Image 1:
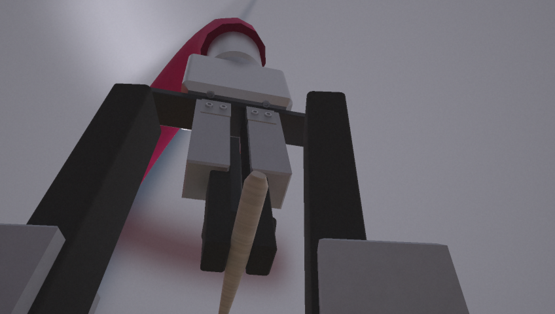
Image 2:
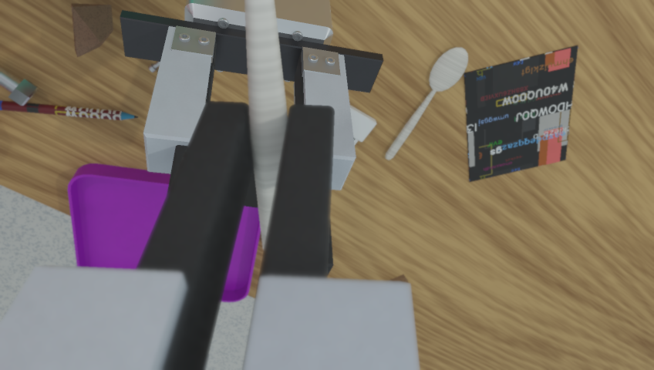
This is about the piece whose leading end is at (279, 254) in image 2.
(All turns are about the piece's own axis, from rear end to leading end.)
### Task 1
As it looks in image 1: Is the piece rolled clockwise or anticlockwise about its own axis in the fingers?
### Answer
clockwise
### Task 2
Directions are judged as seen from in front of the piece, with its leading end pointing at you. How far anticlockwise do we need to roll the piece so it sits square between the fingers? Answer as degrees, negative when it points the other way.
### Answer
22
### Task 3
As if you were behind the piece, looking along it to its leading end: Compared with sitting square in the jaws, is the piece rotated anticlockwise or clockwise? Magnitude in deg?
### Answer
22° anticlockwise
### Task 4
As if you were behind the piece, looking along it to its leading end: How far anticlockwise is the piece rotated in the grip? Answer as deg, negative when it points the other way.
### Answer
22
